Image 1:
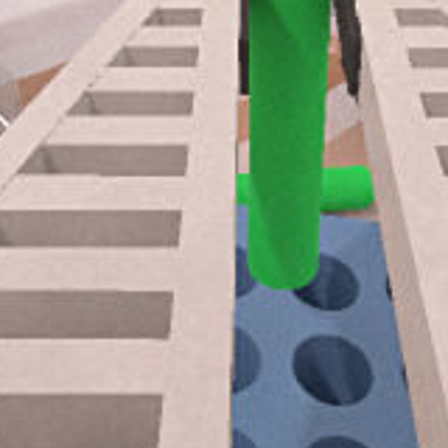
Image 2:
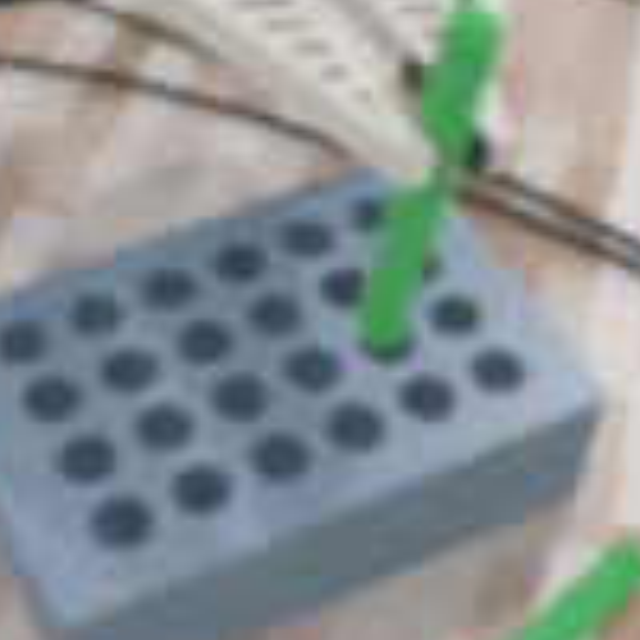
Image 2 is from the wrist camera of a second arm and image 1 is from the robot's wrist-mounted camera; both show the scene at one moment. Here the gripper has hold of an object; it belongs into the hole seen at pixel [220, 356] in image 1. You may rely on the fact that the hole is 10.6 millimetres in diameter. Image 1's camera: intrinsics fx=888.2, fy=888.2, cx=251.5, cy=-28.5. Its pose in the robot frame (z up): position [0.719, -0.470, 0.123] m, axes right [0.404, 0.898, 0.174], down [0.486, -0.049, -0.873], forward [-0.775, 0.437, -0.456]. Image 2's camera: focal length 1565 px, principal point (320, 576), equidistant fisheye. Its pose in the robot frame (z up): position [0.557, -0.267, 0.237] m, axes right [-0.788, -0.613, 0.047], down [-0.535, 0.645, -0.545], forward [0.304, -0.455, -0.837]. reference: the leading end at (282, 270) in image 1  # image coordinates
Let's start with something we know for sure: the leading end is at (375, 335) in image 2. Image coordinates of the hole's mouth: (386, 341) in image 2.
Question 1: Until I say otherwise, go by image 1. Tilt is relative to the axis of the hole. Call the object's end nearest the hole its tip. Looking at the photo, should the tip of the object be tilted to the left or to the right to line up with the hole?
To the left.

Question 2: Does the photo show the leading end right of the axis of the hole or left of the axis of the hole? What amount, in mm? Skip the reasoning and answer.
5.0 mm right

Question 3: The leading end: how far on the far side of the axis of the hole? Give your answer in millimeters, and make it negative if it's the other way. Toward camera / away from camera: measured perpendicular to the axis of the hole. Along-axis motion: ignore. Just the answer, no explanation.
6.7

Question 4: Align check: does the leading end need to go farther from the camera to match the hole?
no
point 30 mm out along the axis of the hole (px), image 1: (263, 174)
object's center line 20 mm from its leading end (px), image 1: (286, 145)
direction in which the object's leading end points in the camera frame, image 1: [0.00, 0.89, 0.46]
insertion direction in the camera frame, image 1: [-0.17, 0.87, 0.46]
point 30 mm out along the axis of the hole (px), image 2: (400, 221)
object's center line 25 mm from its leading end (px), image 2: (410, 225)
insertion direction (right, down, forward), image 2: [-0.05, 0.55, 0.84]
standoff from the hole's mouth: 10.3 mm
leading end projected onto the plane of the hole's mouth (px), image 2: (371, 374)
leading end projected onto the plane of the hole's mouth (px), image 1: (268, 326)
